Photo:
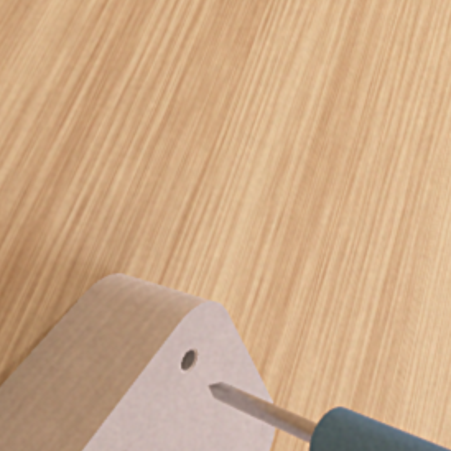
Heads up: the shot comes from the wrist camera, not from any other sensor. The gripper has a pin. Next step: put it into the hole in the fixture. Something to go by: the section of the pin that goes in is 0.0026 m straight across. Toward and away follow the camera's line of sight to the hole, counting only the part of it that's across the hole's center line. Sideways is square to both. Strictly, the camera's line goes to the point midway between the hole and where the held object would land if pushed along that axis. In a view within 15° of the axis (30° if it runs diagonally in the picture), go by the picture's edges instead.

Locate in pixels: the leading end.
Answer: x=209, y=385
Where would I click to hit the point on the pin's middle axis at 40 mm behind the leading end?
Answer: x=337, y=444
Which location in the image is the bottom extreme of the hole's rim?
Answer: x=184, y=371
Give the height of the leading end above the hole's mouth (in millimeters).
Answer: 6.2 mm
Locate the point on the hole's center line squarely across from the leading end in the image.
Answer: x=213, y=369
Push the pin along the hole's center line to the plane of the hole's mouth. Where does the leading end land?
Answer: x=185, y=376
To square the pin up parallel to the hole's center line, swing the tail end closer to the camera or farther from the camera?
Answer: Farther
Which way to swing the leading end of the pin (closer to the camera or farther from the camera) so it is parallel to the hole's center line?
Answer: Closer
